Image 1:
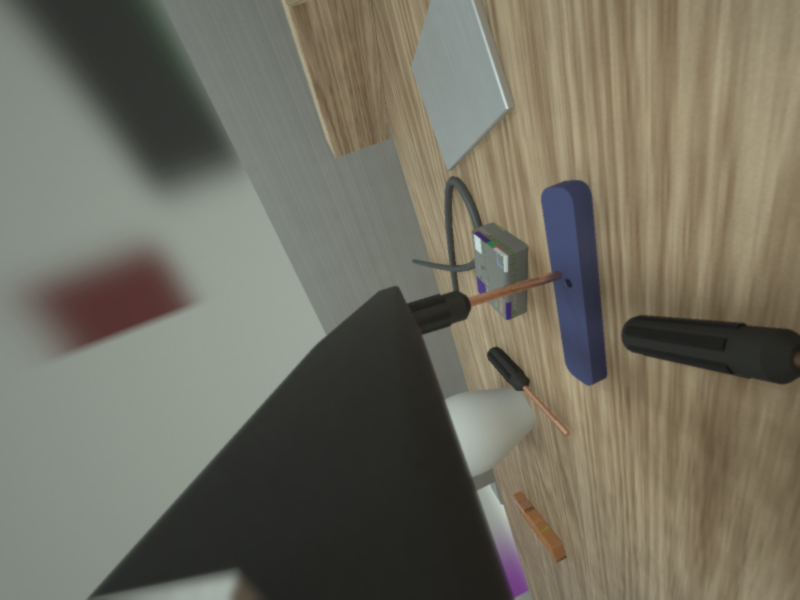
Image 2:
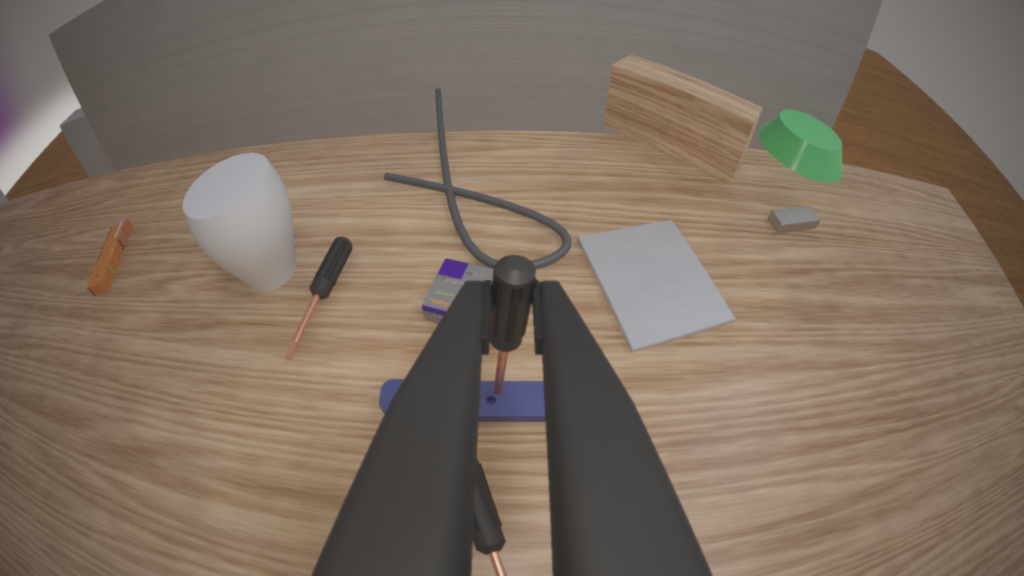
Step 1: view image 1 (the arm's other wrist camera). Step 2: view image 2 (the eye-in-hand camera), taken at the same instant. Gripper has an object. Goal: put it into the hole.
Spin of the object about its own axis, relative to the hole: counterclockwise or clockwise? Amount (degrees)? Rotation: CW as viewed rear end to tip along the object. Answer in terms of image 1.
Hard to tell from this view: probably between 12.0° clockwise and 17.0° counterclockwise. A closer look or another angle would help.

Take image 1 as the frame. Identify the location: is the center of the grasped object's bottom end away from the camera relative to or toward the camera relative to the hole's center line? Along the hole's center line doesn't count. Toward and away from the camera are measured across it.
Away

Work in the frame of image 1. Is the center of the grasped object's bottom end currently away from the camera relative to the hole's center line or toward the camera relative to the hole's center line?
Away

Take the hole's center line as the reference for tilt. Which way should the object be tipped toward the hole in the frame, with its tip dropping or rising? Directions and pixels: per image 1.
rising

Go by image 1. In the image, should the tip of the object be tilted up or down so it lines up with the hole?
up
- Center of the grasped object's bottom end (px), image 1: (559, 274)
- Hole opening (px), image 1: (567, 283)
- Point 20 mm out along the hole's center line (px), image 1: (526, 301)
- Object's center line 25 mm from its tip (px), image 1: (505, 291)
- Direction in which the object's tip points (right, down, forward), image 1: [0.95, -0.28, 0.11]
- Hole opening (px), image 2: (491, 399)
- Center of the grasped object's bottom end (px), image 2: (497, 391)
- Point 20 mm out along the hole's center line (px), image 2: (489, 381)
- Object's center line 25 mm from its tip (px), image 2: (501, 364)
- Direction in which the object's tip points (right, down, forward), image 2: [-0.09, 0.64, 0.76]
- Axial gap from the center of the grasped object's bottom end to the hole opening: 0.3 mm
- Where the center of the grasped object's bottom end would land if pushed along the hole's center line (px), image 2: (497, 391)
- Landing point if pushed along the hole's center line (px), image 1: (559, 274)
